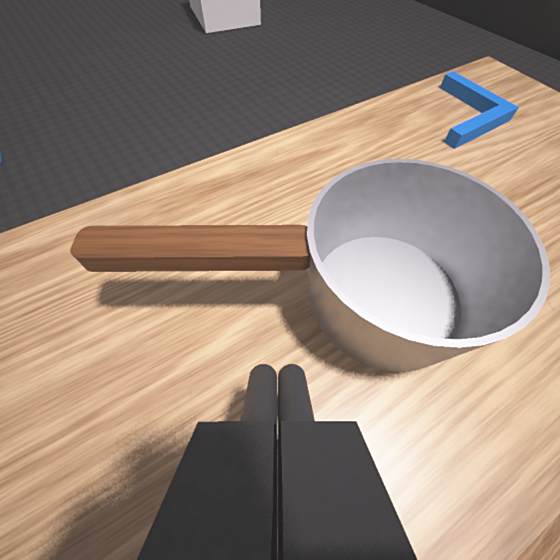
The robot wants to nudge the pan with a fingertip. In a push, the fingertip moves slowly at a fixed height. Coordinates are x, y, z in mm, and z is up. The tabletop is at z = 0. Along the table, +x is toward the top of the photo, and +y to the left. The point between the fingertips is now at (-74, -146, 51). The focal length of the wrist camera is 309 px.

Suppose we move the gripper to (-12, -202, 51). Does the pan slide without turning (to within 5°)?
Yes
